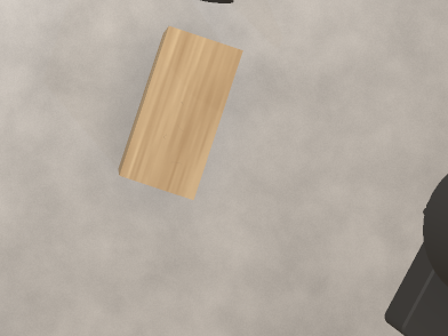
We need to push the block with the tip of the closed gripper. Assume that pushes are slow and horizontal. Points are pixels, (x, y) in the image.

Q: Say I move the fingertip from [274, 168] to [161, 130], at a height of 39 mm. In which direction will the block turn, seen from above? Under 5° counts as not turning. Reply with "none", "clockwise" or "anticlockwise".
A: clockwise
